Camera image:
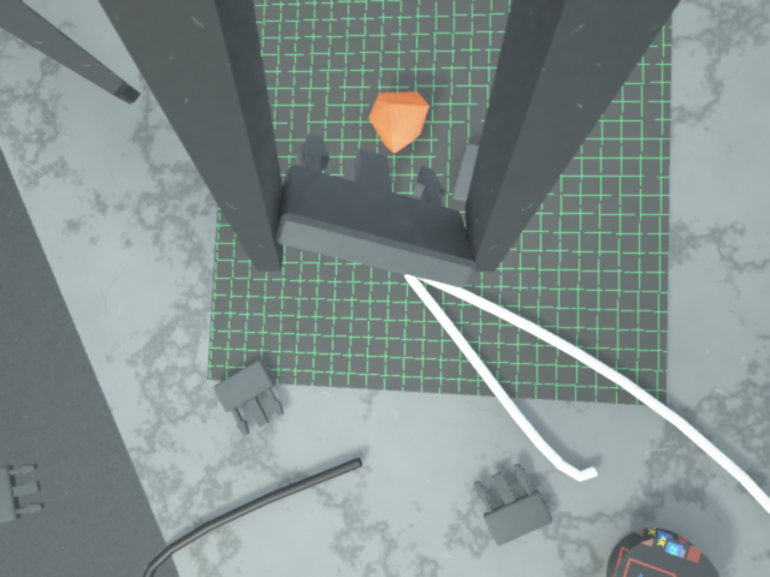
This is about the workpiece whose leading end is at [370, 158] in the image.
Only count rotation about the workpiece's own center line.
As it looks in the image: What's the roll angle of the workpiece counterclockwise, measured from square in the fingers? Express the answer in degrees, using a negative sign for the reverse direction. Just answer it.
-17.7
